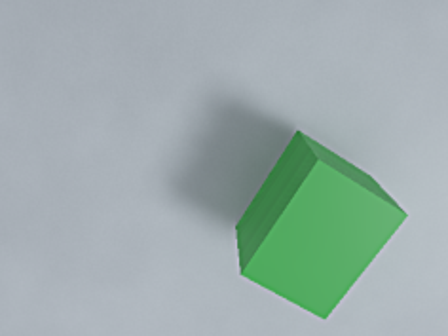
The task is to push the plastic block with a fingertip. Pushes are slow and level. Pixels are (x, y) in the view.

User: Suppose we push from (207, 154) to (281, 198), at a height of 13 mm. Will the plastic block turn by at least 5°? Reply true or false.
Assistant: false
